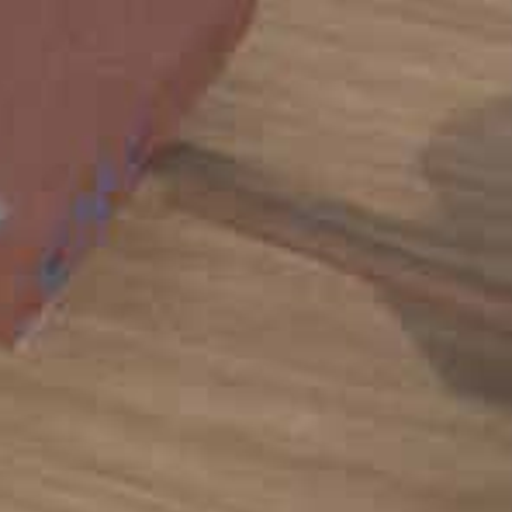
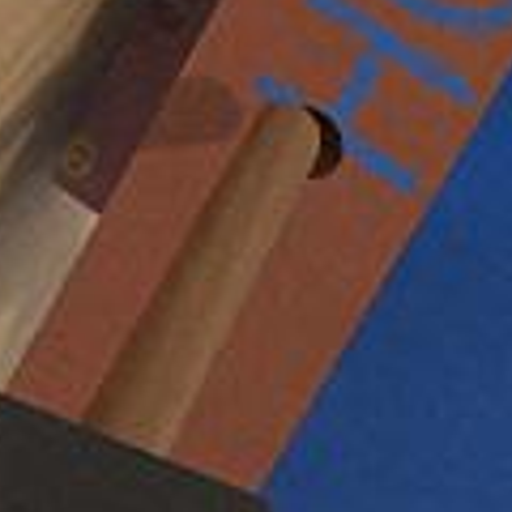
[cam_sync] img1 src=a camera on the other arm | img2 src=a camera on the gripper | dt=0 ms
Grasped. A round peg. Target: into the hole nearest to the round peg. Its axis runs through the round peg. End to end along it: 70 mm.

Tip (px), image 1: (170,184)

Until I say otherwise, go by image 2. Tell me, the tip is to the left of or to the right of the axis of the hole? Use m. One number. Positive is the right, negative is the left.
0.000
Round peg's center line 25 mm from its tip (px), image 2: (153,381)
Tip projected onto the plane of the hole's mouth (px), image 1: (129,163)
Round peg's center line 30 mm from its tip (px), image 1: (453,292)

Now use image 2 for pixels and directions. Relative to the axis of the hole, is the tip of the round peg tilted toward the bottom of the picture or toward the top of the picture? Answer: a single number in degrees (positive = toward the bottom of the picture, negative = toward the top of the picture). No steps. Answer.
-6

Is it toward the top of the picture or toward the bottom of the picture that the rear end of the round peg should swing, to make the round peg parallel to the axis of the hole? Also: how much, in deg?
Up, 6 degrees
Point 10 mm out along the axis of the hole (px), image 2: (262,207)
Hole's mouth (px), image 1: (140,144)
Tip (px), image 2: (286,134)

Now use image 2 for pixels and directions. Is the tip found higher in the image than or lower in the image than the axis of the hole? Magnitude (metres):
Higher, 0.002 m
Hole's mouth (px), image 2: (307,142)
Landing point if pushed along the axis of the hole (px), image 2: (308,104)
